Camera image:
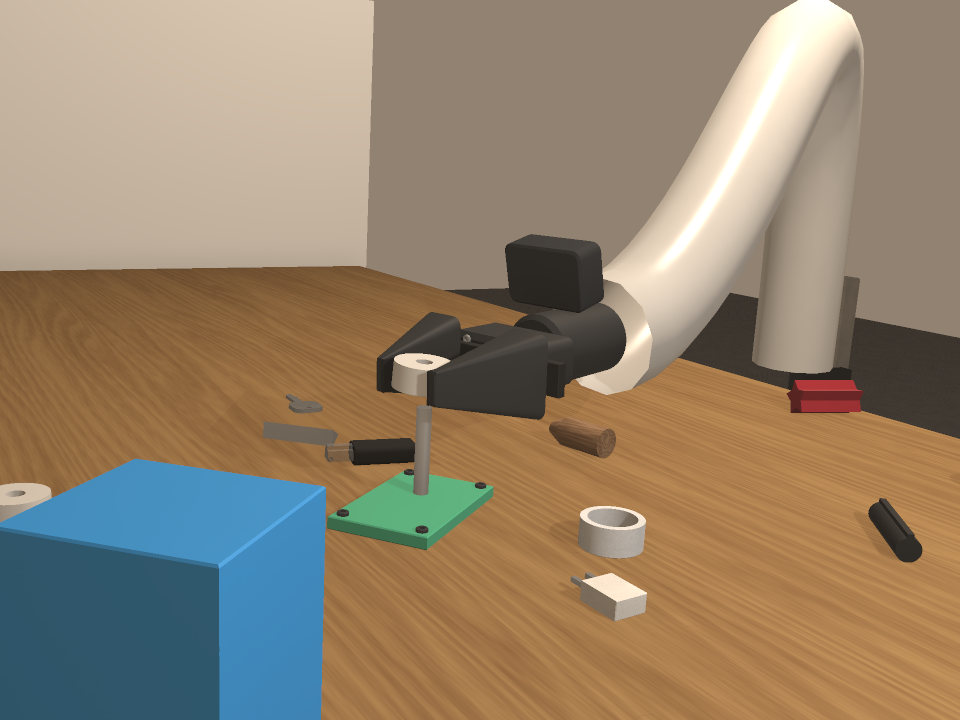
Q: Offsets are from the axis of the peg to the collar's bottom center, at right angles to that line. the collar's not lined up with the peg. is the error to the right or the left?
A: to the left
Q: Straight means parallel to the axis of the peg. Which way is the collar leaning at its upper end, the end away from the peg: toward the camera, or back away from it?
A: Toward the camera
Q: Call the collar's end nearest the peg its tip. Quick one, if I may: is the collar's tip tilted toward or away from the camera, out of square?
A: Away
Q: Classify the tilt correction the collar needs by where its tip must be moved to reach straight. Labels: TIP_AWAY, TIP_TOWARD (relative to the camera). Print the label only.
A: TIP_TOWARD
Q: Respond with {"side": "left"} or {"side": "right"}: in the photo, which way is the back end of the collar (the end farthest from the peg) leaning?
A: {"side": "right"}
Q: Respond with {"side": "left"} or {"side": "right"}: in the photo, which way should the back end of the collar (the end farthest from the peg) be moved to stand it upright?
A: {"side": "left"}
